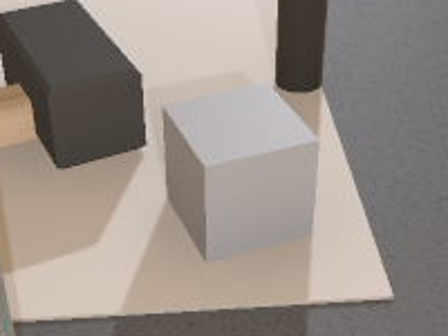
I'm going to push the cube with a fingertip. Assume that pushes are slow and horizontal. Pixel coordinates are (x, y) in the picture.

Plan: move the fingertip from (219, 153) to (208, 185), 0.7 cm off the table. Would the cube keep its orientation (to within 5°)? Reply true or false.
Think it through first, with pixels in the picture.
In the picture, it goes mostly down.
The center of mass is at (238, 170). Projected to the push's height, it's at (237, 204).
The push's line passes left of the center of mass.
Pushing down, left of the center of mass, turns it counterclockwise.
Answer: false
